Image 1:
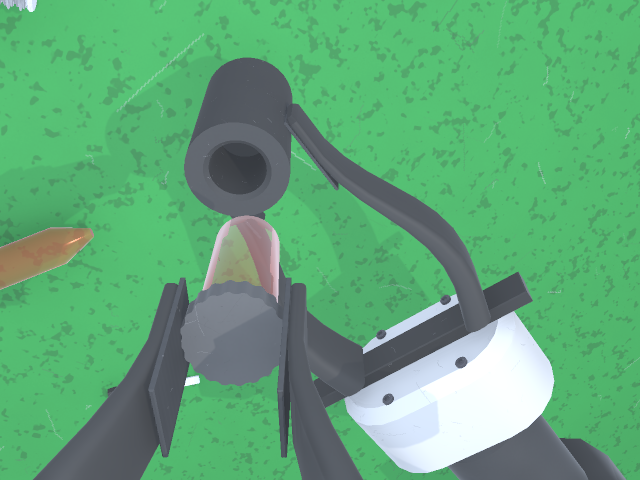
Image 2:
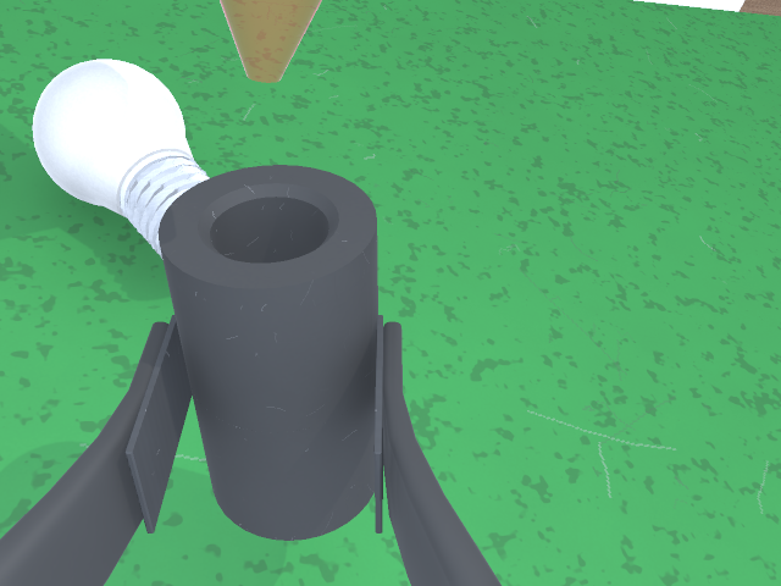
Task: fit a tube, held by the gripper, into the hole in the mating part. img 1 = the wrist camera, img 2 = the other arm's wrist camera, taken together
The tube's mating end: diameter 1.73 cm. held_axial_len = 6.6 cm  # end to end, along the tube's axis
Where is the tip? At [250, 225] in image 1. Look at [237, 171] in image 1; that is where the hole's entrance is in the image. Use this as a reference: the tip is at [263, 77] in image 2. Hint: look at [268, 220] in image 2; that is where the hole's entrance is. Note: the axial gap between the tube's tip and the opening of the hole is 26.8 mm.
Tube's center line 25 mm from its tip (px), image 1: [245, 259]
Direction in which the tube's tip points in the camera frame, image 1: [-0.04, -0.37, 0.93]
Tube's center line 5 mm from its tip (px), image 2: [266, 38]
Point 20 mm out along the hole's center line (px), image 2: [255, 103]
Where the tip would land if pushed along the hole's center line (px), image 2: [281, 244]
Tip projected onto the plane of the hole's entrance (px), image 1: [255, 181]

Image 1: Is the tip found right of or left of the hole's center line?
Right

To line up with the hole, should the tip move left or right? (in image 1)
Left

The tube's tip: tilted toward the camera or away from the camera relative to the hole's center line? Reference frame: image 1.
Away

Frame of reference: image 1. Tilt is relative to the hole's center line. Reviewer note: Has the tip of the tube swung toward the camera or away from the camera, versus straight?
The tip has swung 11.9° away from the camera.

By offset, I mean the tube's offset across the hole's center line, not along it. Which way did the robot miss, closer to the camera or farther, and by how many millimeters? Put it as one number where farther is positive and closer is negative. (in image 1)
+2.5 mm

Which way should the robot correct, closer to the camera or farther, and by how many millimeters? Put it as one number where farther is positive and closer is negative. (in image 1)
-2.5 mm
